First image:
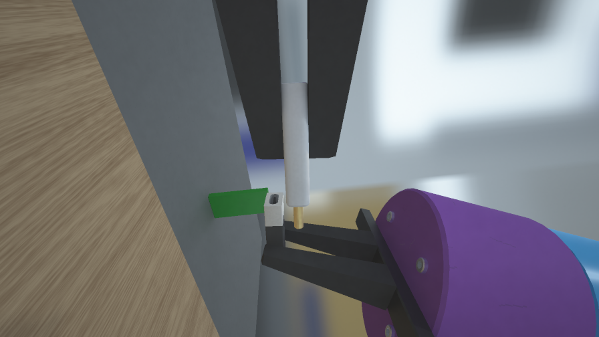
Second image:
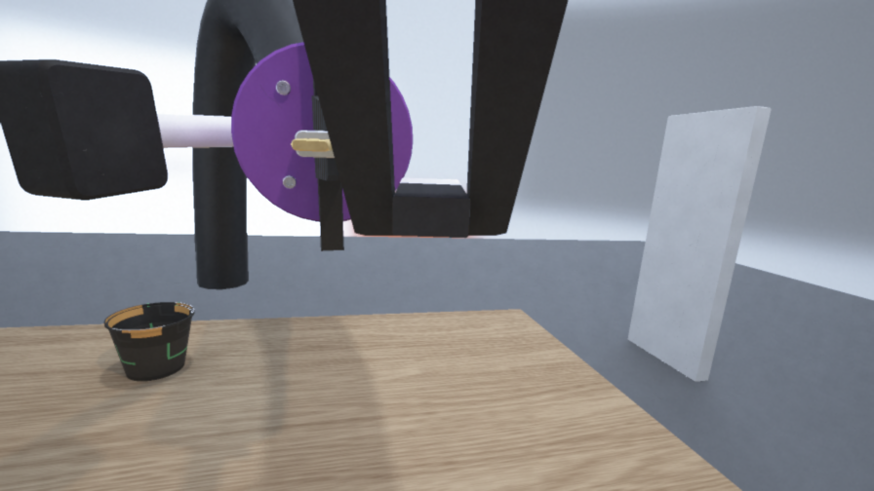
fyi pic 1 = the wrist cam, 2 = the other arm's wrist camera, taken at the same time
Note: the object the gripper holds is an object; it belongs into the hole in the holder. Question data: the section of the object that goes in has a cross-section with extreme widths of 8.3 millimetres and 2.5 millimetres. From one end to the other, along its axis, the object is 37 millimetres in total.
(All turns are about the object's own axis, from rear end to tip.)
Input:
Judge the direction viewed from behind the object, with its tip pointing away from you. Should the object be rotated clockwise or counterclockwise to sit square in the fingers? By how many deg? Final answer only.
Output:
0°
